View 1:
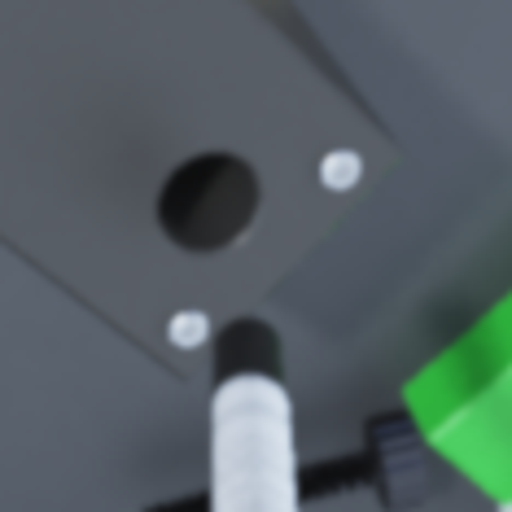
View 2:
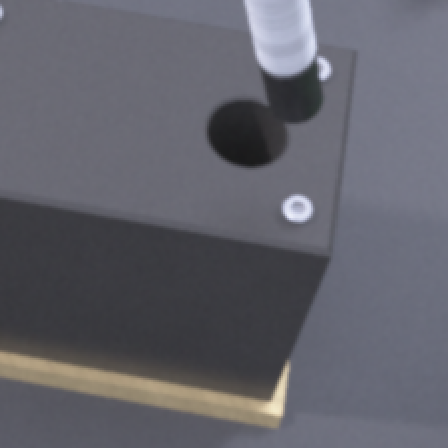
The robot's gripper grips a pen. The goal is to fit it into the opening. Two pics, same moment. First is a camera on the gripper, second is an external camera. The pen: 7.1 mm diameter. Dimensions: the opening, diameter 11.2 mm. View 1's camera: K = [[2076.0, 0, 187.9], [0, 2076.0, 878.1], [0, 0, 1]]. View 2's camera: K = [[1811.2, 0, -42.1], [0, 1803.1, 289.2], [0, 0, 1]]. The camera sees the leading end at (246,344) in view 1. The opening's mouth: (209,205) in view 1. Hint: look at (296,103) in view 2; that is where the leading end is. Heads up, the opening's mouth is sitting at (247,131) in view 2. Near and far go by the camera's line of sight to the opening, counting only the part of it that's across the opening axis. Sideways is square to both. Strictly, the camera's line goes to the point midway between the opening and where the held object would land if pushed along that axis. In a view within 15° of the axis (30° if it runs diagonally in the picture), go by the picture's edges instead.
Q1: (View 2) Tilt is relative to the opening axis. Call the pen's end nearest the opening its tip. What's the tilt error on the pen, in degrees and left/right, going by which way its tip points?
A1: 13° right
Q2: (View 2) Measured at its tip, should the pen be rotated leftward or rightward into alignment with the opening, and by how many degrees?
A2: Leftward, 13°
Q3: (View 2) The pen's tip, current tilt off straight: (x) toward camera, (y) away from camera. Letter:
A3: y
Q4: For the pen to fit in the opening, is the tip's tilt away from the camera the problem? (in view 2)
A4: Yes
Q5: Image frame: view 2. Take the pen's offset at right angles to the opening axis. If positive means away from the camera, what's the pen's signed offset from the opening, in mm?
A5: -5 mm
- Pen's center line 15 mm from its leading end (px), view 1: (250,416)
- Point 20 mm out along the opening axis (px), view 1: (265,301)
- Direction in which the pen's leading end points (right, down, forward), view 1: [0.00, -0.65, 0.76]
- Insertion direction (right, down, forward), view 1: [-0.27, -0.69, 0.67]
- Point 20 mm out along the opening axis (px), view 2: (272,48)
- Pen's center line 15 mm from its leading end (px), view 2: (285,45)
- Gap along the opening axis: 16 mm
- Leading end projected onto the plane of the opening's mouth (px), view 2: (274,169)
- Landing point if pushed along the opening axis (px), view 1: (202,265)
